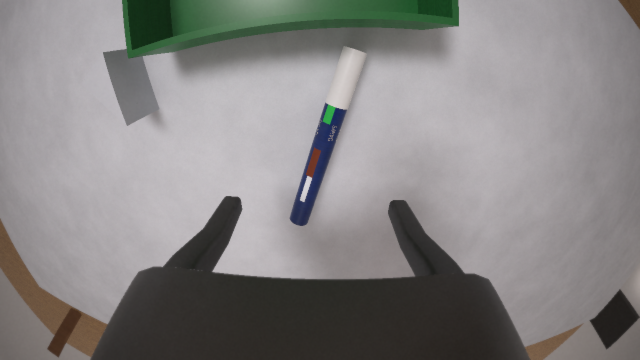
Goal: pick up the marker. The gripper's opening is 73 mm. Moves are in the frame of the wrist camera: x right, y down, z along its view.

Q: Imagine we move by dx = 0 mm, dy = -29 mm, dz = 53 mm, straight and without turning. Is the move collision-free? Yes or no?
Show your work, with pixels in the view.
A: Path of the gripper's tip: (315, 207) to (316, 157)
Height above the table: 80 mm to 19 mm
Nothing is in the way.
Answer: Yes
